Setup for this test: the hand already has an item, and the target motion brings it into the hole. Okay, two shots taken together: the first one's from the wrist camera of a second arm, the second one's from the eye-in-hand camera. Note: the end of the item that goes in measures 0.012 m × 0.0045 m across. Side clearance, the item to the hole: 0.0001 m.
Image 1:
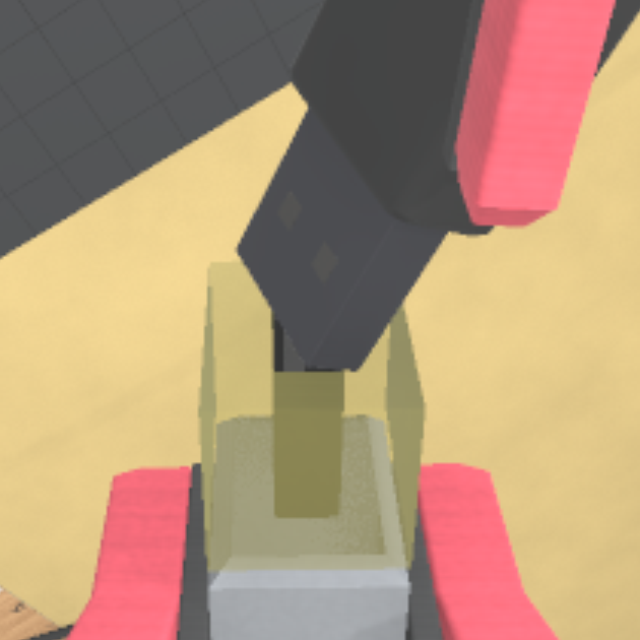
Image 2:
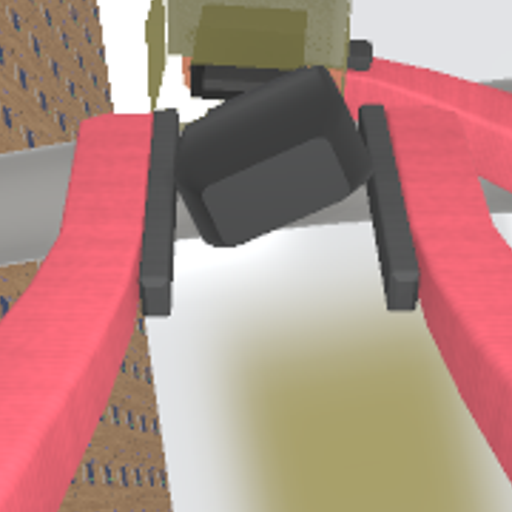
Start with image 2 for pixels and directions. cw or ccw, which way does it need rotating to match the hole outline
cw
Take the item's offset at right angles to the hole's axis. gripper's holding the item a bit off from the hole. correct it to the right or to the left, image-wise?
to the left
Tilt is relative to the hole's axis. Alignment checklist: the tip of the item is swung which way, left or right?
left
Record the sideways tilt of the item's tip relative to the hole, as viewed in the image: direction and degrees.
Left, 2.5°
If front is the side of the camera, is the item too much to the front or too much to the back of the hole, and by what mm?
Too much to the back, 0.7 mm.
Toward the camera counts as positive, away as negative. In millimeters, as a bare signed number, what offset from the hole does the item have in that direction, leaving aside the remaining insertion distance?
-0.7
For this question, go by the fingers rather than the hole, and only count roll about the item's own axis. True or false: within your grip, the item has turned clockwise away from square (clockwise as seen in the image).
False
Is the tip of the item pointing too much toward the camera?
No
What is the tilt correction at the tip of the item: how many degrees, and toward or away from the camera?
26.7° toward the camera
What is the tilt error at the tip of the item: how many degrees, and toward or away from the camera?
26.7° away from the camera
